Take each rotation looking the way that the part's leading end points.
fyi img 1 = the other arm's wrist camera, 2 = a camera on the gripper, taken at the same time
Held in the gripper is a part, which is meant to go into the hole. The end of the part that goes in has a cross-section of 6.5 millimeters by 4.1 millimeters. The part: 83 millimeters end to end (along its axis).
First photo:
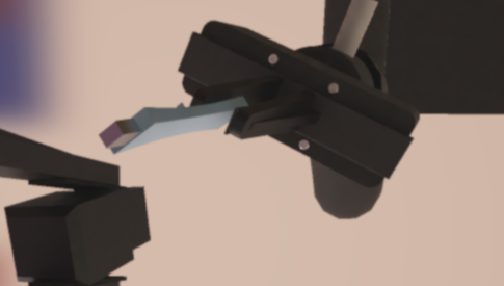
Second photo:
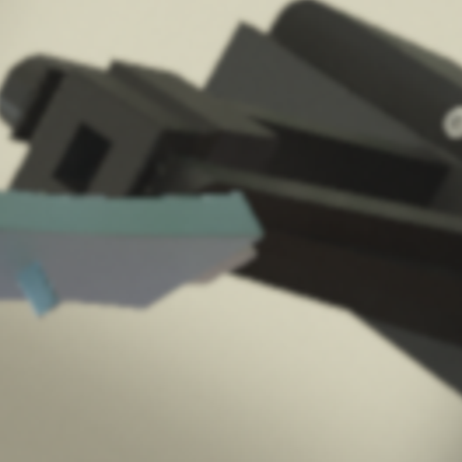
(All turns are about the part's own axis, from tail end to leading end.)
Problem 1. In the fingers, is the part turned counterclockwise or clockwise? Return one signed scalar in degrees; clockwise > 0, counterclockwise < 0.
-31.0
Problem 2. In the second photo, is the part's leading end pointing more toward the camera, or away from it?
away
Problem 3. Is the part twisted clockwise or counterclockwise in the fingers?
counterclockwise
